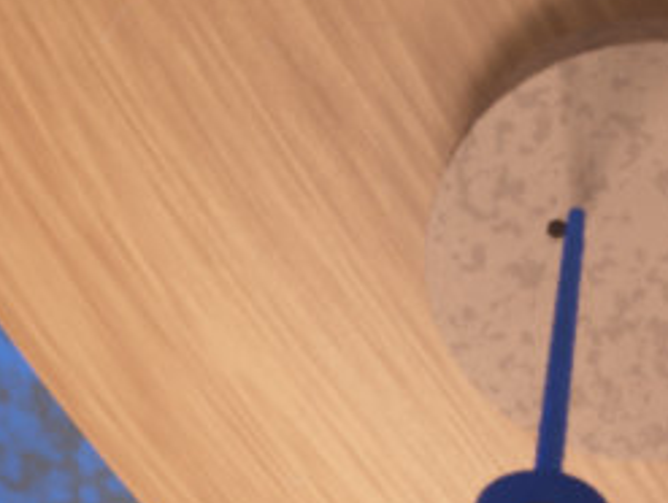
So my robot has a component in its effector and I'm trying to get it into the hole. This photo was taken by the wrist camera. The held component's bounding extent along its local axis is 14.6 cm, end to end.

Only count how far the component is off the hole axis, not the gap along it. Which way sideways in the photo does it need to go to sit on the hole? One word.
left
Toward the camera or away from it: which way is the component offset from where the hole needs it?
Toward
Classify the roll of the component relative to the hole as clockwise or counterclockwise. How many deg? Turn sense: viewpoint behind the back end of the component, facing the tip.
Can't tell exactly from this view: somewhere between 12 degrees clockwise and 23 degrees counterclockwise. A closer look or another angle would help.
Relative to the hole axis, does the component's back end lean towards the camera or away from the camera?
away
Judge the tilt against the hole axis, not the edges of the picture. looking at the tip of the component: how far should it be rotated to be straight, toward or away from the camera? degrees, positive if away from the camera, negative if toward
+6°
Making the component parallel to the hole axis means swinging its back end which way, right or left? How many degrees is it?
right, 2 degrees
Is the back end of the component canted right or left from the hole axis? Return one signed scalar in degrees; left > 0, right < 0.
+2
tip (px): (576, 214)
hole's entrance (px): (557, 228)
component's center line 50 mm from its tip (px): (560, 364)
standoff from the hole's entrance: 3.4 mm
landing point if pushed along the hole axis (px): (577, 208)
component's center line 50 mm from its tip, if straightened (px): (571, 334)
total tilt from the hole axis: 6 degrees
